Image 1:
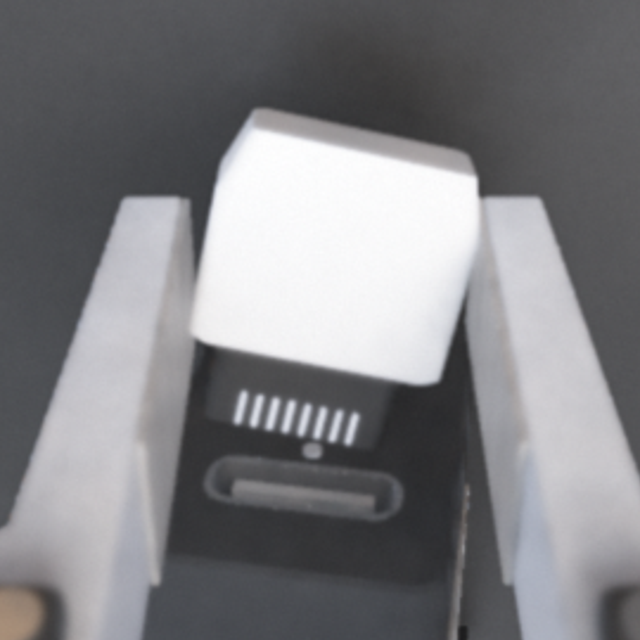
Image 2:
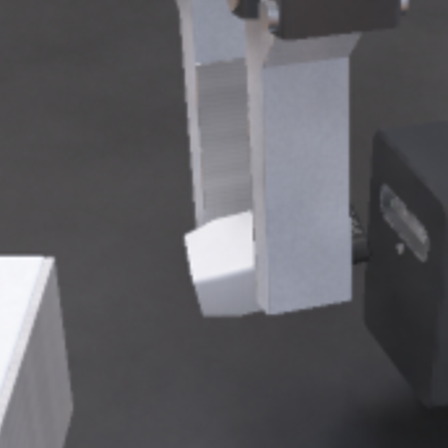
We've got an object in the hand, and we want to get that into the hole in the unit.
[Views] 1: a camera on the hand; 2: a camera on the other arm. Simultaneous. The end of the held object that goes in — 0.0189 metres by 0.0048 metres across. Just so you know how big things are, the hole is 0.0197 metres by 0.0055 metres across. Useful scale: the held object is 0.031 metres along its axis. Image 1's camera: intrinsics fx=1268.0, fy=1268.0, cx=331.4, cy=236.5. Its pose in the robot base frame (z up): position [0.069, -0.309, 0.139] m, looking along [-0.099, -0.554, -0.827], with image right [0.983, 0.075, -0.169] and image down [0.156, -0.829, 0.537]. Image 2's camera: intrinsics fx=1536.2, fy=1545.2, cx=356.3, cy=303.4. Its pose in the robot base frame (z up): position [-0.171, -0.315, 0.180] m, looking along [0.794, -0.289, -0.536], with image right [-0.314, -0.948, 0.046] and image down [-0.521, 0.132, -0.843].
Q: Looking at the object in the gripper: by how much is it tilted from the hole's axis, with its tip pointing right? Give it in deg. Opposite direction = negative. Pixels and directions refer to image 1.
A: -14

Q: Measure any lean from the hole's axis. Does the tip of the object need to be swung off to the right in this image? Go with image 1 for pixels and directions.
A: Yes.

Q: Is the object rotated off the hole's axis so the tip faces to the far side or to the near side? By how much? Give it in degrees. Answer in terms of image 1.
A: near side, 11°

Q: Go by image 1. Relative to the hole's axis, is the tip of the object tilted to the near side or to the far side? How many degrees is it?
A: near side, 11°

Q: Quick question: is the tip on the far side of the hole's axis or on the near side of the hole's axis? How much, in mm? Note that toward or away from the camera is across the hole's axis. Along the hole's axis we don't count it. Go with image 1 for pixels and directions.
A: near side, 0.1 mm

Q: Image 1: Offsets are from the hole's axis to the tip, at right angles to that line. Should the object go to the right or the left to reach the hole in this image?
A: The right

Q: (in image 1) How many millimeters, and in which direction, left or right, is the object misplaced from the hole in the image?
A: 1.1 mm, left

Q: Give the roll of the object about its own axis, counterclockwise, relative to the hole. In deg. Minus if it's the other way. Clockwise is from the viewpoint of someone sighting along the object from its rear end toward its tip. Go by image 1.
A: 10

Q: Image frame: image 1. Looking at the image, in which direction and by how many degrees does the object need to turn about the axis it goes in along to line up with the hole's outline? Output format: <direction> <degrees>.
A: clockwise 10
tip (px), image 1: (291, 425)
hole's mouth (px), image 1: (303, 487)
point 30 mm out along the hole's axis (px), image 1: (299, 252)
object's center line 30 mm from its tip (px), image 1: (361, 153)
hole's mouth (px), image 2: (403, 222)
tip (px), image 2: (361, 230)
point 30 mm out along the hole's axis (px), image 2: (248, 248)
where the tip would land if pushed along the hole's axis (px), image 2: (406, 223)
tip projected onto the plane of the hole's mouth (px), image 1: (293, 488)

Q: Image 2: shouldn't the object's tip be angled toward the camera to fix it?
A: no

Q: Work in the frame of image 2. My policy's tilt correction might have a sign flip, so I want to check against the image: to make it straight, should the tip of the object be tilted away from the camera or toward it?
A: The tip should be tilted away from the camera.
